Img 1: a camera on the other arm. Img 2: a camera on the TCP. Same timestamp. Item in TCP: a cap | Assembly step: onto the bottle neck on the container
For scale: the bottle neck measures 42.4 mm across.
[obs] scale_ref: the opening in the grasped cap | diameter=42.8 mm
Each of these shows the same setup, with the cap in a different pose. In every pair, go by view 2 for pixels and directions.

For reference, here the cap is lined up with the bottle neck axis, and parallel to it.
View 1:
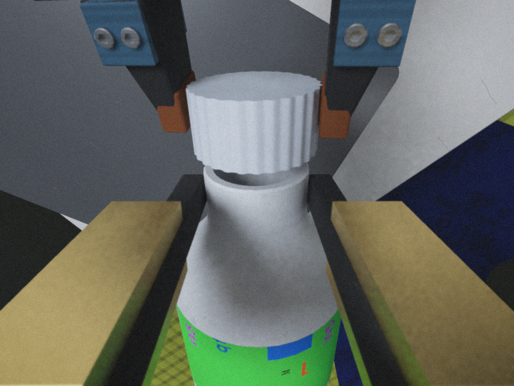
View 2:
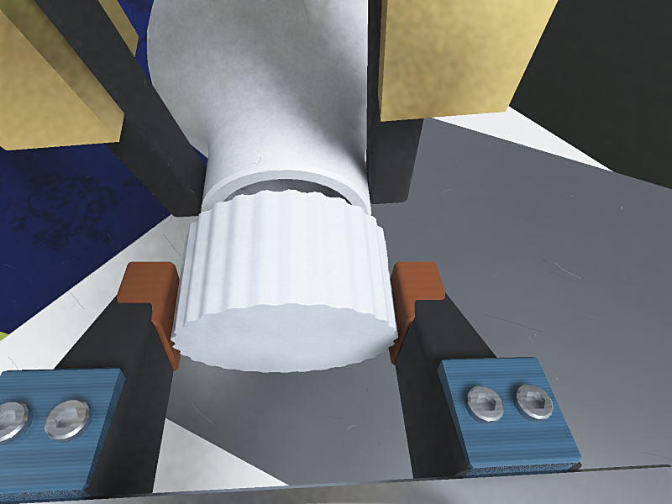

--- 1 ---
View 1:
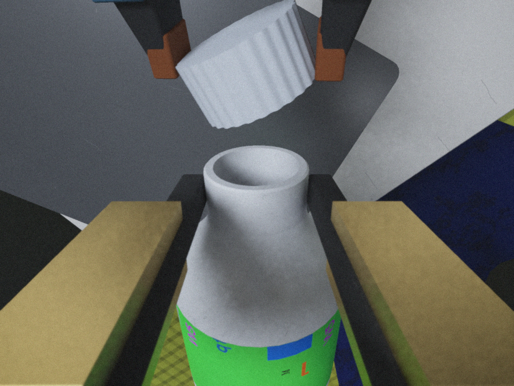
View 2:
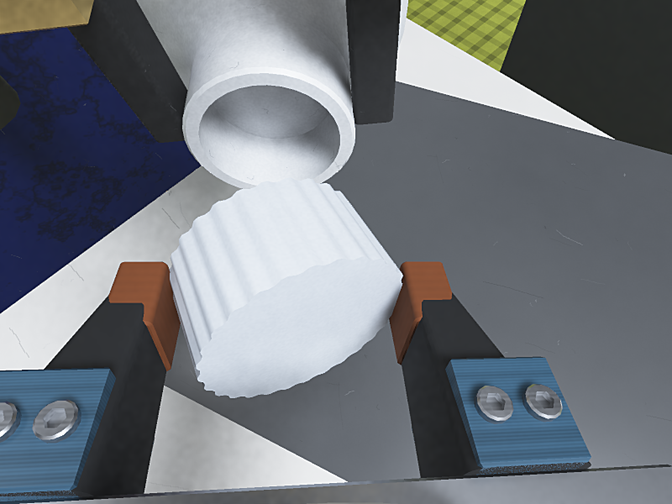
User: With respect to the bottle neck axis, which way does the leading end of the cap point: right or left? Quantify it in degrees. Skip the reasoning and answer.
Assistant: Left, 22.0°

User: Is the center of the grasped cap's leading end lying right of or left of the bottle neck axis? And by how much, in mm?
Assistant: Right, 0.3 mm

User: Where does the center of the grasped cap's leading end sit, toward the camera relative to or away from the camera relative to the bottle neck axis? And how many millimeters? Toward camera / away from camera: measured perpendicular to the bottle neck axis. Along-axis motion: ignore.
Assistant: Away, 12.5 mm

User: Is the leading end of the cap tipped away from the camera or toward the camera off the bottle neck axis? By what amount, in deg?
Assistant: Away, 12.4°

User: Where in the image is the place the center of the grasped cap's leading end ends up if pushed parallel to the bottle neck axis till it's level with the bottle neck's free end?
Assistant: (271, 175)

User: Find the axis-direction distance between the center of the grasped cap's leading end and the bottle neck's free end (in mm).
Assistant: 25.4 mm

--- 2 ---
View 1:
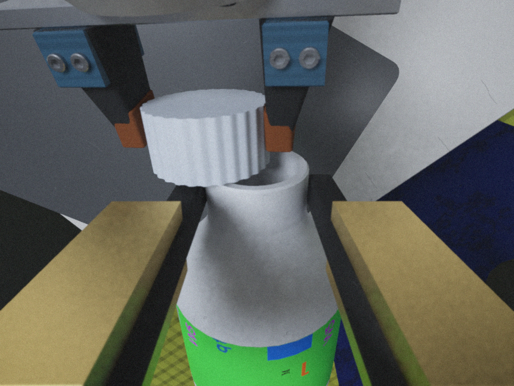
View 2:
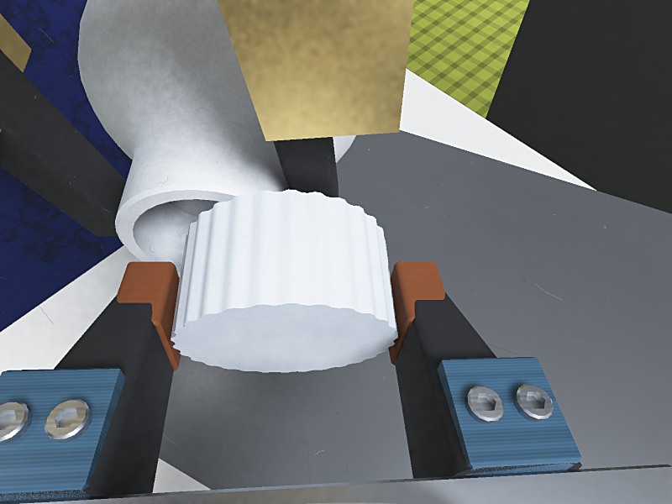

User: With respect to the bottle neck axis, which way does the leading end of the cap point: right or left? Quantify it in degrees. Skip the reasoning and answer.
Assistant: Left, 1.2°

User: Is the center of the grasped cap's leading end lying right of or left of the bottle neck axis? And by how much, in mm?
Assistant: Right, 18.2 mm

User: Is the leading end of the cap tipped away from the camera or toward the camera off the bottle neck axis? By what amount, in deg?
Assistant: Toward, 1.7°

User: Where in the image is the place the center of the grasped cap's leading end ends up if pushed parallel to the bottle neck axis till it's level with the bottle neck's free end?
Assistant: (287, 246)

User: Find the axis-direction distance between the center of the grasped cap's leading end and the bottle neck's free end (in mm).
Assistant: 1.0 mm

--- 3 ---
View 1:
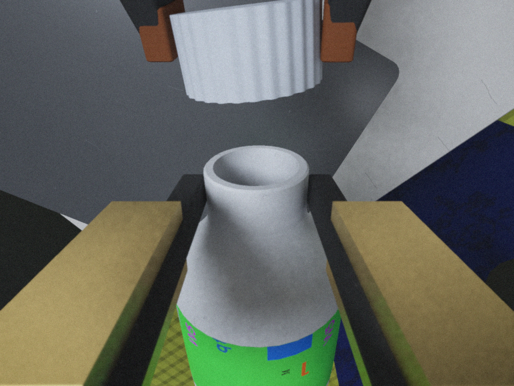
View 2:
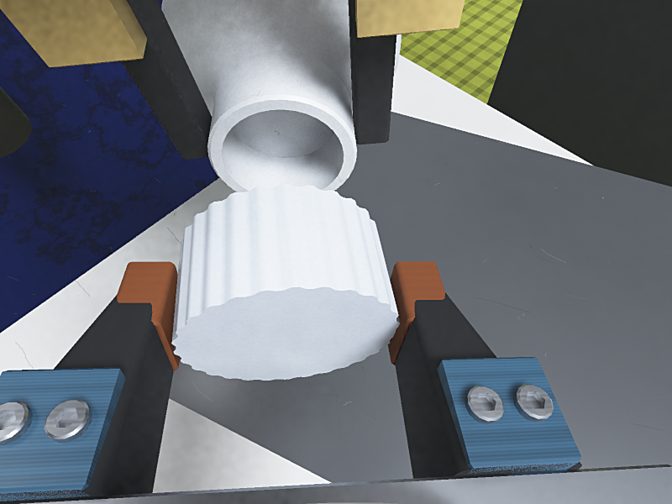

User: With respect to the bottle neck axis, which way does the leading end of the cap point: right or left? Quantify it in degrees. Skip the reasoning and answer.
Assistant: Left, 4.4°

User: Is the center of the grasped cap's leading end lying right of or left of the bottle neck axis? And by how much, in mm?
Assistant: 0.0 mm

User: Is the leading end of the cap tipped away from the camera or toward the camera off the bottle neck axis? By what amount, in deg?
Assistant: Away, 1.6°

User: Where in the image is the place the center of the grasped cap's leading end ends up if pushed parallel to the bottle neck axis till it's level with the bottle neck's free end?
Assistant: (283, 159)

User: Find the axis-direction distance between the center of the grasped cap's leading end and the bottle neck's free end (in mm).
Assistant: 31.7 mm

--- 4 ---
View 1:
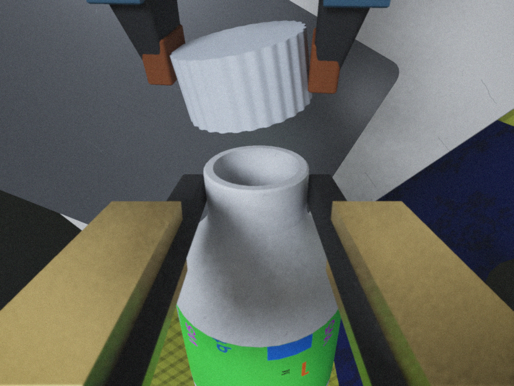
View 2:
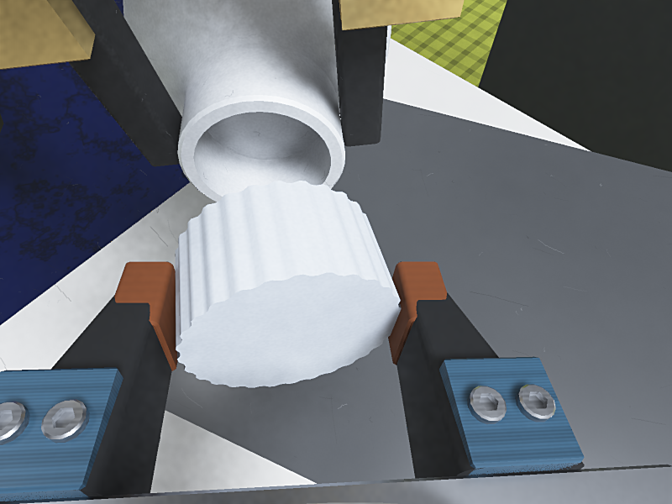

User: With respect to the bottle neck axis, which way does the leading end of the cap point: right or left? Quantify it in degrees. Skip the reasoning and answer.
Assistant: Left, 7.9°

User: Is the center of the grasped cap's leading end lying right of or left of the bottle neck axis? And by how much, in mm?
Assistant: Right, 3.1 mm

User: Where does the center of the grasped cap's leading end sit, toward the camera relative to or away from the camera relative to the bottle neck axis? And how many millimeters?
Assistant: Away, 7.1 mm

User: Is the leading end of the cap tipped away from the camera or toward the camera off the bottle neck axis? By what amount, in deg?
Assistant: Away, 7.6°

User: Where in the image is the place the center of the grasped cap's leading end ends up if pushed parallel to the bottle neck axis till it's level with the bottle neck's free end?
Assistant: (276, 184)

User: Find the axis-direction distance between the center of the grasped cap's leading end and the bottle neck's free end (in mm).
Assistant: 22.3 mm
